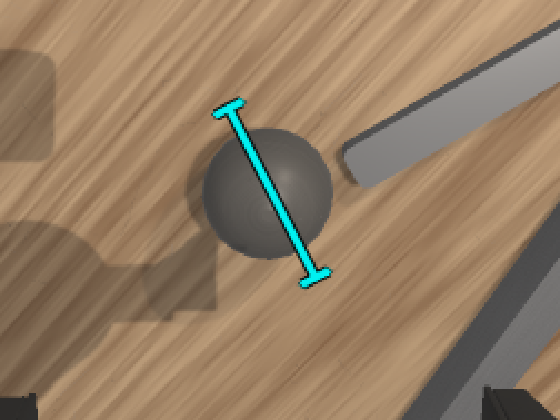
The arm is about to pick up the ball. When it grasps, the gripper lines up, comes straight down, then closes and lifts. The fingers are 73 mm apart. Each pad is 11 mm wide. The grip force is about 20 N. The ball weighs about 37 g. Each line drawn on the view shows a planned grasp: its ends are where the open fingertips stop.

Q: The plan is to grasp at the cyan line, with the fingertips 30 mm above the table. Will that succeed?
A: Yes.
